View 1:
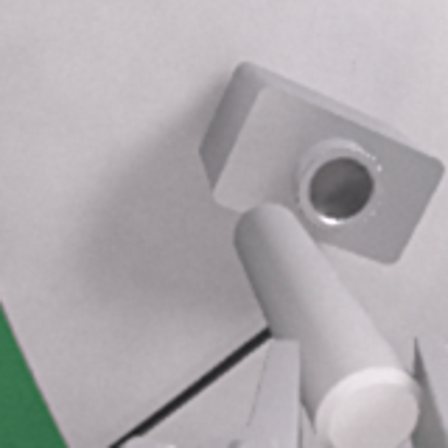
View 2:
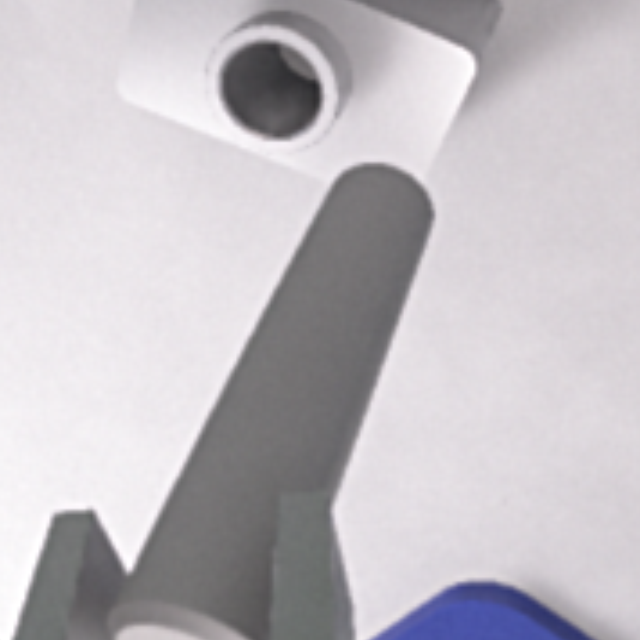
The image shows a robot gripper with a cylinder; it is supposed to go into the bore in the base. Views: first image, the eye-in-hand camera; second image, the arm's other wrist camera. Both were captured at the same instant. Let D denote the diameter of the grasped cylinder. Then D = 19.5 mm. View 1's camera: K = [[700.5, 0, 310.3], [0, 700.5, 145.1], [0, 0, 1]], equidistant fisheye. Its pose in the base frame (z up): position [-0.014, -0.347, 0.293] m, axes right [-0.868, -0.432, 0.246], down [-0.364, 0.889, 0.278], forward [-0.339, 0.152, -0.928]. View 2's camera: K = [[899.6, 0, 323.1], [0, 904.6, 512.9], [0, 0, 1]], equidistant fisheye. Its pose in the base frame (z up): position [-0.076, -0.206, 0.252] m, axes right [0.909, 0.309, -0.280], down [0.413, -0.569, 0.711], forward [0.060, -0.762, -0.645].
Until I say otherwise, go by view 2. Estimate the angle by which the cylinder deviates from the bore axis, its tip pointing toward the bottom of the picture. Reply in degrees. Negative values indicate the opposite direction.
-3
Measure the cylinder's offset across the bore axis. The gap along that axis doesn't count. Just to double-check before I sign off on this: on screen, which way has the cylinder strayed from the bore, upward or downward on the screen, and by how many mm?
Downward, 1.4 mm
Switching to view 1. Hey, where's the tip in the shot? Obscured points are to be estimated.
(265, 233)
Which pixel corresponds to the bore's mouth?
(341, 190)
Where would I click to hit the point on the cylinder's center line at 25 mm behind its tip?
(284, 266)
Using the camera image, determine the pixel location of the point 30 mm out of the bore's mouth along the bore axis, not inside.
(368, 222)
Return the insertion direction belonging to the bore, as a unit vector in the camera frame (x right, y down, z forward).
[-0.25, -0.28, 0.93]
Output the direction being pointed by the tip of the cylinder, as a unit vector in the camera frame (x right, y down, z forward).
[-0.25, -0.22, 0.94]
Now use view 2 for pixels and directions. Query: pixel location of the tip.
(382, 205)
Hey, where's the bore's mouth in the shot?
(269, 91)
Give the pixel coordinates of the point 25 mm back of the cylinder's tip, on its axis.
(346, 285)
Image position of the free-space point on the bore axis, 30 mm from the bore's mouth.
(220, 143)
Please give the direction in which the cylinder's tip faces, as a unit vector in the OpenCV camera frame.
[0.27, -0.75, 0.60]
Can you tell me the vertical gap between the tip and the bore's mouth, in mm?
45.0
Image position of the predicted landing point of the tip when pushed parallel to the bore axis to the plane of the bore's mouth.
(429, 114)
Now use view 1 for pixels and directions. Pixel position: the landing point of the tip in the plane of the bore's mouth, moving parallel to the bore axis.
(241, 182)
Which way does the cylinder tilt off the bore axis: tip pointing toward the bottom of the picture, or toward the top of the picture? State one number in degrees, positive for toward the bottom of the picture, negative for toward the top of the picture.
3
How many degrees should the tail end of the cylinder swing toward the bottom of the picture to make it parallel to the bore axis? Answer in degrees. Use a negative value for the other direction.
3
